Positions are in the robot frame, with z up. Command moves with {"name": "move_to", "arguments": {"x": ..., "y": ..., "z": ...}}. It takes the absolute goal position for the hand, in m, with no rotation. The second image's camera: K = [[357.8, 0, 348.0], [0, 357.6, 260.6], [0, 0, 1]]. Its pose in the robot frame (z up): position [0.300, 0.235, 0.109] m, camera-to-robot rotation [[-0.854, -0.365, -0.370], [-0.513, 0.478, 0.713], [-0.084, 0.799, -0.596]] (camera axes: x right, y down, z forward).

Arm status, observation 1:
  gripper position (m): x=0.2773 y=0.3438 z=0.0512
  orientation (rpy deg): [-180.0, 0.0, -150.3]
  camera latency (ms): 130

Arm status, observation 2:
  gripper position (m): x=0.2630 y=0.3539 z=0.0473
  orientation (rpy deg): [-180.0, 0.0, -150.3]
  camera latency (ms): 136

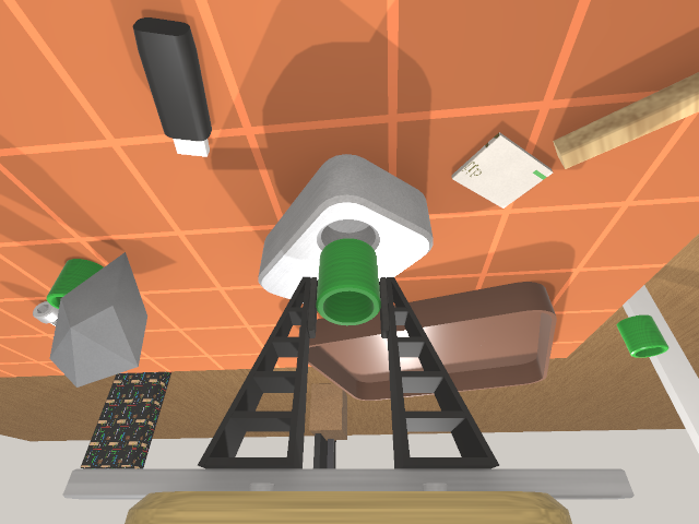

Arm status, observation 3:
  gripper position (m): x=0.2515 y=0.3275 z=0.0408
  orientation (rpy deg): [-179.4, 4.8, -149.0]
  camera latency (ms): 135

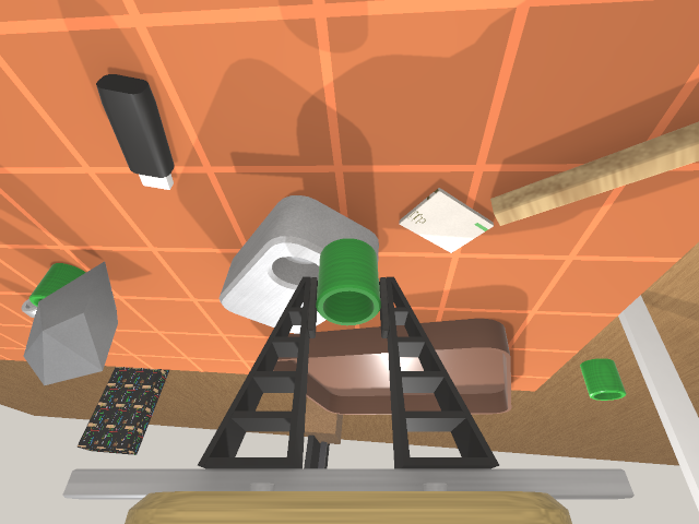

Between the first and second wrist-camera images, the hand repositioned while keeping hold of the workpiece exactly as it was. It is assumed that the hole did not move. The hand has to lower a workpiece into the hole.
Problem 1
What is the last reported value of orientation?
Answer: [-179.4, 4.8, -149.0]
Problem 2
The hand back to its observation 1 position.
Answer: {"name": "move_to", "arguments": {"x": 0.2773, "y": 0.3438, "z": 0.0512}}
